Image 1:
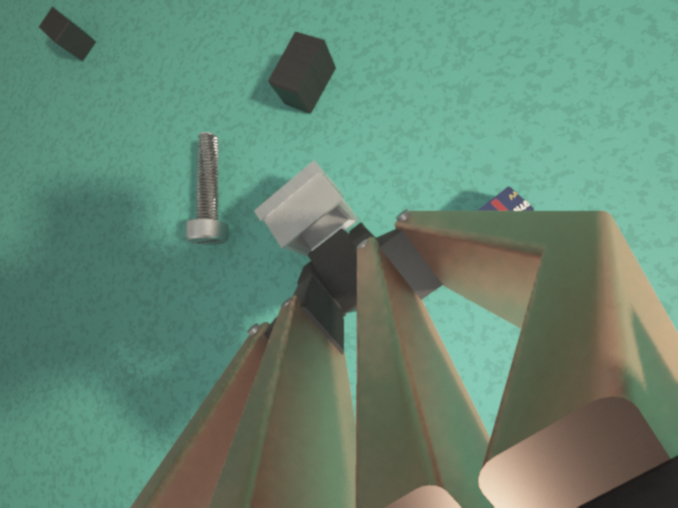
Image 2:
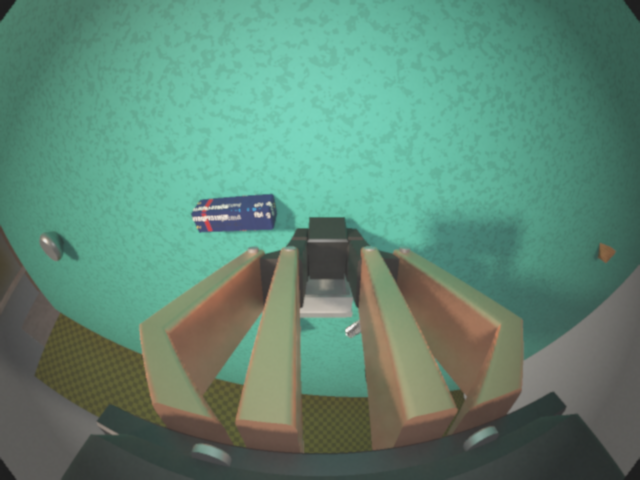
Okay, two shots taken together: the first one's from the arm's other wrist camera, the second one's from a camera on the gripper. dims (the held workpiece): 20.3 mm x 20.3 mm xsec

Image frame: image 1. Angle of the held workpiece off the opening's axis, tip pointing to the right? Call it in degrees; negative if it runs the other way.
0

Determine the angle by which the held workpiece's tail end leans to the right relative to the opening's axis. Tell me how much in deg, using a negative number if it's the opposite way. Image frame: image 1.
0

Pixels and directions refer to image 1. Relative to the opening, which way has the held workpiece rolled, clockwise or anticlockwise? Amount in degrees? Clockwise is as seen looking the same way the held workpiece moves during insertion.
0 degrees

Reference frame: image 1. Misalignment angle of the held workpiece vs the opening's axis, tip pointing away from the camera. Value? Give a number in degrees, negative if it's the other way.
0
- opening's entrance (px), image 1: (323, 232)
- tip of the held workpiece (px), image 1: (331, 244)
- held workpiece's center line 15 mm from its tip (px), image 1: (348, 269)
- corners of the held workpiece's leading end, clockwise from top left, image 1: (308, 253), (340, 228), (351, 236), (322, 258)
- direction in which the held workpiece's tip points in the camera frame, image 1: [-0.55, -0.79, 0.29]
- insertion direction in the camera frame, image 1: [-0.55, -0.79, 0.29]
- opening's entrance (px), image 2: (325, 275)
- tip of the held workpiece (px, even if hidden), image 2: (326, 267)
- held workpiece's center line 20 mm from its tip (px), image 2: (327, 244)
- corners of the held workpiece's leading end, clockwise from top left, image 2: (311, 256), (340, 256), (342, 279), (311, 279)
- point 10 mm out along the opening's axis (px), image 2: (325, 265)
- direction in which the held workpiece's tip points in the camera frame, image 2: [0.00, 0.74, 0.68]
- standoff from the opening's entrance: 6.7 mm
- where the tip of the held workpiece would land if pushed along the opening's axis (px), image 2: (326, 274)
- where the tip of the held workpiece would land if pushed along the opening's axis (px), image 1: (323, 233)
